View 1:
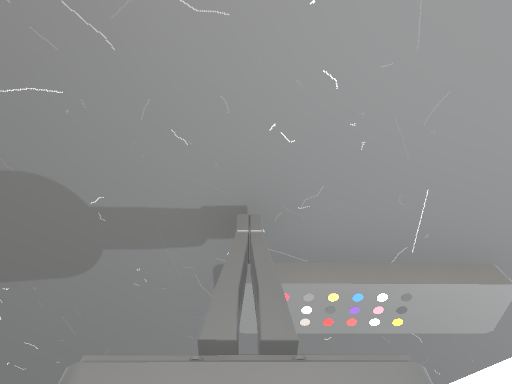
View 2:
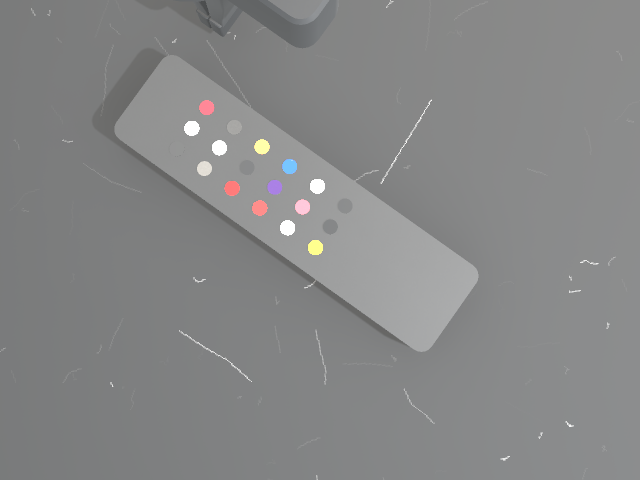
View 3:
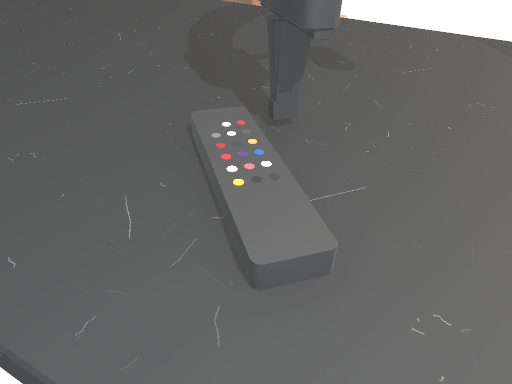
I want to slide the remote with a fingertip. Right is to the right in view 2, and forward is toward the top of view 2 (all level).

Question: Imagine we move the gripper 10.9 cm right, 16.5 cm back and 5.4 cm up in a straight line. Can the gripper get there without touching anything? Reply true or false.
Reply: true
